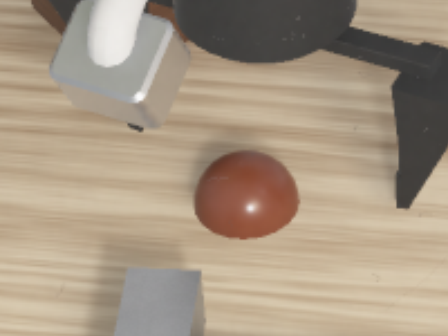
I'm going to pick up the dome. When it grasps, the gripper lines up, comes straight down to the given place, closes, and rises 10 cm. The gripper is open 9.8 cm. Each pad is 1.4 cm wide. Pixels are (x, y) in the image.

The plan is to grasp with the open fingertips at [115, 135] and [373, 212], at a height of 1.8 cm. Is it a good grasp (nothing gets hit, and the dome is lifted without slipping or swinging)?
No
